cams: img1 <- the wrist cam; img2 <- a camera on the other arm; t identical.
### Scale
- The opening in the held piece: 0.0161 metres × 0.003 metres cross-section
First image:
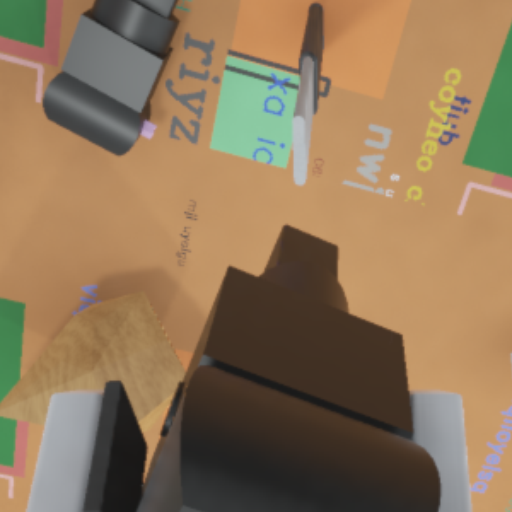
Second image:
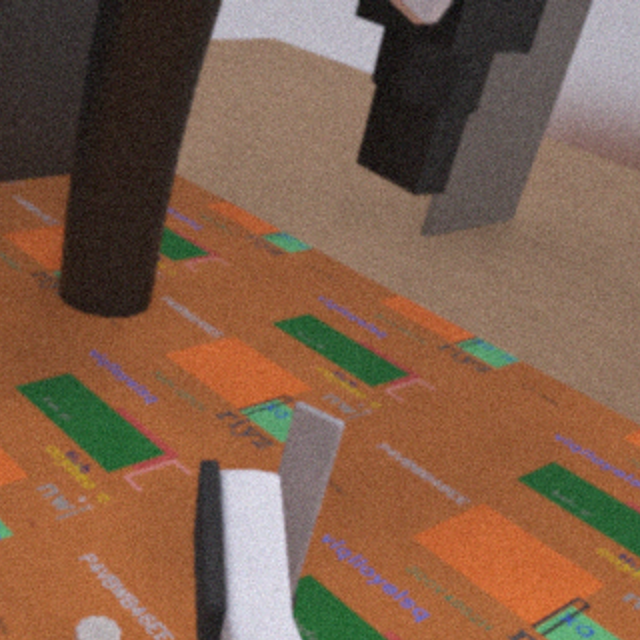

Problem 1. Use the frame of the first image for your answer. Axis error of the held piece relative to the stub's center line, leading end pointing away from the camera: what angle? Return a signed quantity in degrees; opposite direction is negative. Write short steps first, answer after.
Leading end at [285, 293]
50 mm back along its center line: [259, 483]
If it were straight, that would be at [261, 483]
The difference has a component of 0.3 px farther from the camera
At about 6.8 px/mm, that's 0.3 / 6.8 = 0.0 mm
Its back end leans asin(0.0 / 50) = 0° that way
Answer: 0
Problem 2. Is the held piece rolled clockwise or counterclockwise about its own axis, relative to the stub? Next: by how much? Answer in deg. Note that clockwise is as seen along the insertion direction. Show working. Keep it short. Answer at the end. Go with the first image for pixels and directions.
Across its leading end, its midline runs from [258, 282] to [312, 304]
Matched to the stub, that would run from [256, 293] to [314, 293]
So it's rolled about 24° clockwise
Answer: 24° clockwise
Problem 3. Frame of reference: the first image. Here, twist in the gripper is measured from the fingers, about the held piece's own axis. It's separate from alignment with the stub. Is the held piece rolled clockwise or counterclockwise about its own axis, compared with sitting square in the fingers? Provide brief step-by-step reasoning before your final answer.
Across its leading end, its midline runs from [258, 282] to [312, 304]
Square in the fingers, that would run from [256, 293] to [314, 293]
So it's rolled about 24° clockwise
Answer: Clockwise
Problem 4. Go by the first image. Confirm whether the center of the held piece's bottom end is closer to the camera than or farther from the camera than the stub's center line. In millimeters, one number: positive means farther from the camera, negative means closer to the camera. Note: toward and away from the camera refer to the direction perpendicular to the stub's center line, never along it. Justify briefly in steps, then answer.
The first image: leading end at [285, 293], stub at [299, 151]
The second image: leading end at [398, 178], stub at [319, 413]
Let g be the gap along the axis, d the offset away from the first image's camera, and s the offset to the right in the first image
s ≈ 1.0 mm
In the first image it looks 22.5 mm out along the axis: 0.29 g + 0.96 d - 0.01 s = 22.5
In the second image it looks 59.2 mm out along the axis: 0.87 g - 0.25 d + 0.42 s = 59.2
Solving: g = 68.4 mm, d = 2.8 mm
Answer: 2.8
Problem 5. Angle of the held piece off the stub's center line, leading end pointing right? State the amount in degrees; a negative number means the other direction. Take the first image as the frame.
0
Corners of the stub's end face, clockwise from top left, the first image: [292, 116], [304, 116], [306, 184], [294, 184]
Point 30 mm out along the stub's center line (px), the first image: [292, 195]
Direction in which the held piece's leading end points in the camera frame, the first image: [0.01, -0.55, 0.83]
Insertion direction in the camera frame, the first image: [0.00, -0.55, 0.83]
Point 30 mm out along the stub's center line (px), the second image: [346, 317]
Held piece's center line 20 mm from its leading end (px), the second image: [423, 91]
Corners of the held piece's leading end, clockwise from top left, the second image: [354, 163], [383, 161], [445, 194], [414, 196]
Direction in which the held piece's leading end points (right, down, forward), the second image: [-0.12, 0.80, 0.59]
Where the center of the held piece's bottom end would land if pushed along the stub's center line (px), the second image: [330, 417]
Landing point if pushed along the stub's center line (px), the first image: [301, 165]
